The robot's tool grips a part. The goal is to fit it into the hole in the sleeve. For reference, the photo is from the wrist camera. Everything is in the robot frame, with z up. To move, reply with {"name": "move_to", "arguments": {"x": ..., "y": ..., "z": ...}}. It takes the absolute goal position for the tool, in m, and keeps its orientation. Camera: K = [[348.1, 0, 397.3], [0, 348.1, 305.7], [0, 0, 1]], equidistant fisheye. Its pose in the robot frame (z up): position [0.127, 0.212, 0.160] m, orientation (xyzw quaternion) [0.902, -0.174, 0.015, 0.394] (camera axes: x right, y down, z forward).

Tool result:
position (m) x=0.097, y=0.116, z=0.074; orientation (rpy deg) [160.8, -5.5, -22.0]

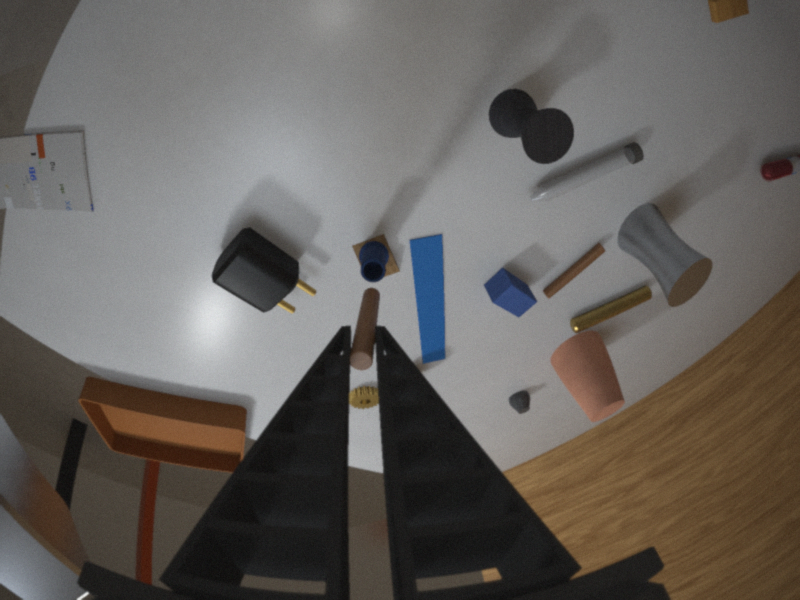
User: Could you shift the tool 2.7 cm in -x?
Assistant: {"name": "move_to", "arguments": {"x": 0.070, "y": 0.116, "z": 0.074}}
